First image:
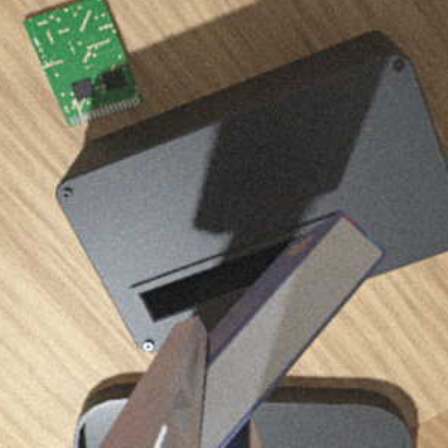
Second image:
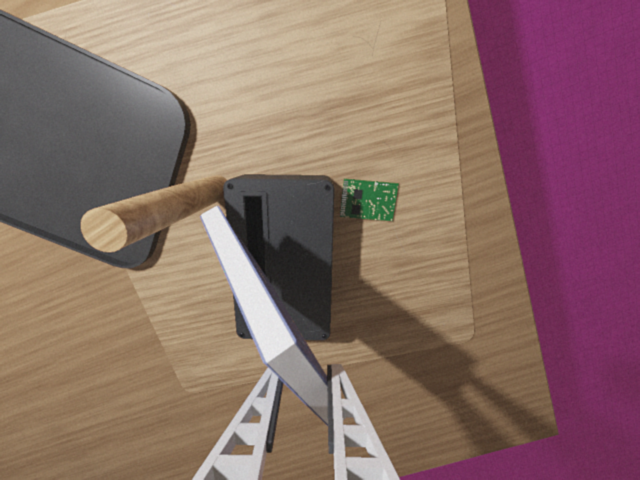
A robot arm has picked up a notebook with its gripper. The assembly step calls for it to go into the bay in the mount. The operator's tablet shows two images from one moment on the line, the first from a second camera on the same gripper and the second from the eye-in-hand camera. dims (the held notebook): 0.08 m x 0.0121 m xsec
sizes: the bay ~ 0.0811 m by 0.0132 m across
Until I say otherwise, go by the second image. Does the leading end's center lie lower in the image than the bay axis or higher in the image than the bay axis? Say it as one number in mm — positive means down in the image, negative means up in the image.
-6
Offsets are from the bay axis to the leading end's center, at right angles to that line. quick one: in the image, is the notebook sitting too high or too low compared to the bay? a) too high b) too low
a
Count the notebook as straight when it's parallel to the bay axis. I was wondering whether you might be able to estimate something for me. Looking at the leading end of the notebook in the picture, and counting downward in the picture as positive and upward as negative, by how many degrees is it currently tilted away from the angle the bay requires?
-14°
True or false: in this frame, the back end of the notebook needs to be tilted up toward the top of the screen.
True
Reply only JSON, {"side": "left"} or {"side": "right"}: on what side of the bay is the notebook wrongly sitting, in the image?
{"side": "left"}
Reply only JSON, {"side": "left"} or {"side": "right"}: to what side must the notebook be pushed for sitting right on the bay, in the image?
{"side": "right"}
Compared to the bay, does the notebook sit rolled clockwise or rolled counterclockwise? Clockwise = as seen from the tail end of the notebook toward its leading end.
counterclockwise
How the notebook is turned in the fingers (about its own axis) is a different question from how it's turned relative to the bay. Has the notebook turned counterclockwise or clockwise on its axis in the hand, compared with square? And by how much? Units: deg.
20 degrees counterclockwise
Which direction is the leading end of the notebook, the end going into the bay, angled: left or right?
left
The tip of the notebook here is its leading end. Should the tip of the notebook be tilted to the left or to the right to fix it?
The tip should be tilted to the right.
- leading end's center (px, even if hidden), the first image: (225, 342)
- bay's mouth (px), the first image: (241, 274)
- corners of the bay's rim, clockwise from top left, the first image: (140, 294), (333, 225), (344, 253), (154, 320)
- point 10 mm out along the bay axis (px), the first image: (241, 289)
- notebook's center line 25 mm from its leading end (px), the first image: (225, 349)
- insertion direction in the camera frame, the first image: [0.00, -0.30, 0.95]
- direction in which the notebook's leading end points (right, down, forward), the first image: [-0.03, 0.28, 0.96]
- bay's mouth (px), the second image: (255, 247)
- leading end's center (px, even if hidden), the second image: (240, 255)
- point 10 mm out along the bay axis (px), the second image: (252, 251)
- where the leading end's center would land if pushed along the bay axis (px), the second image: (252, 239)
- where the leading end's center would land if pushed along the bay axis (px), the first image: (229, 283)
